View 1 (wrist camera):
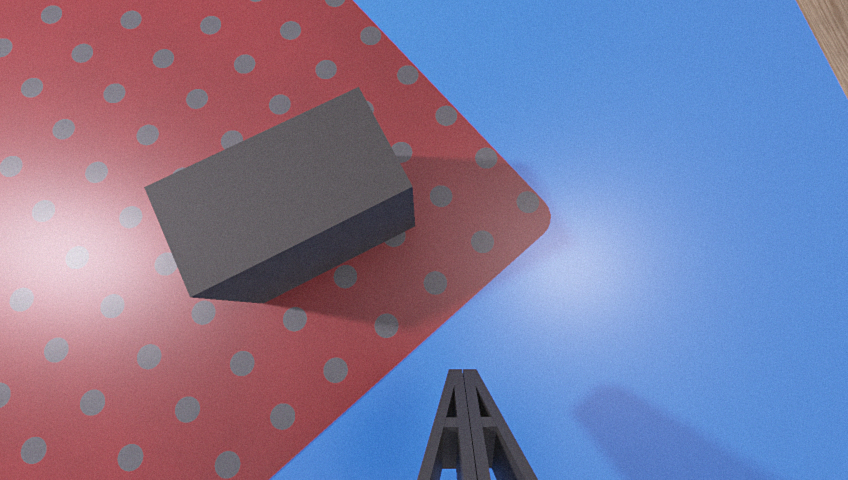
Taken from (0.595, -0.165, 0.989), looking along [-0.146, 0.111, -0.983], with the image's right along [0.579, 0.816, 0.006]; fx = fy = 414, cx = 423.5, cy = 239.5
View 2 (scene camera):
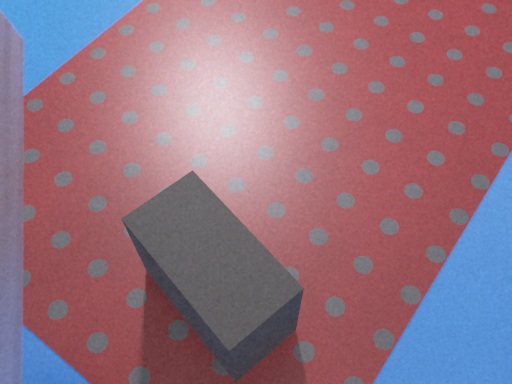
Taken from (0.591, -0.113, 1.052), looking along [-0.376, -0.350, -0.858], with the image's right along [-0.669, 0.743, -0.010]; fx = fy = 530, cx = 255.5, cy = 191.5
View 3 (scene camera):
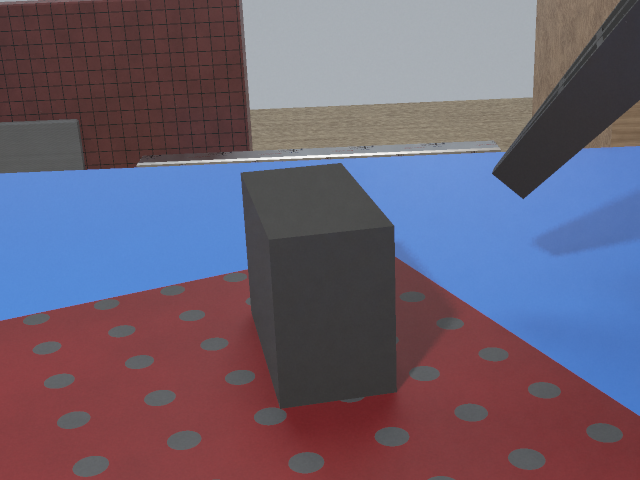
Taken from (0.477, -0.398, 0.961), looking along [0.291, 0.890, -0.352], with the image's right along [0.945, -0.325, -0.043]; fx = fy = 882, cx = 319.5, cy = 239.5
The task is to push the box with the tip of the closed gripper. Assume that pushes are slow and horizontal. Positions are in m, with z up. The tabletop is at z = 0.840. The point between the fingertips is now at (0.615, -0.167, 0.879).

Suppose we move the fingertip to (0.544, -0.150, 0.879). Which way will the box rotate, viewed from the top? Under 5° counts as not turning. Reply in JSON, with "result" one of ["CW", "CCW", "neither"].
{"result": "CCW"}

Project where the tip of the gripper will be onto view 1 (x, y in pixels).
(362, 132)

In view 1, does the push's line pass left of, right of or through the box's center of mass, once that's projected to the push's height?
Right of it

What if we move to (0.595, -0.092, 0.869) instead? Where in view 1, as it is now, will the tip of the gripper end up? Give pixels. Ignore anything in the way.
(618, 174)

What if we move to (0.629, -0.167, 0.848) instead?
(477, 407)
